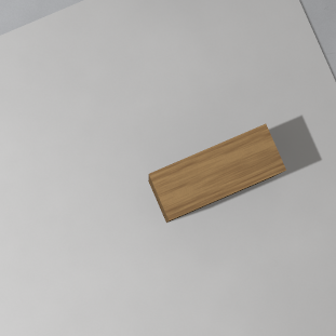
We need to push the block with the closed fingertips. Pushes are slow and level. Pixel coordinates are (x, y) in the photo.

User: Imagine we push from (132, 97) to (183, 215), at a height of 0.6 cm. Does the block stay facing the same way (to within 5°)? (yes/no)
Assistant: no
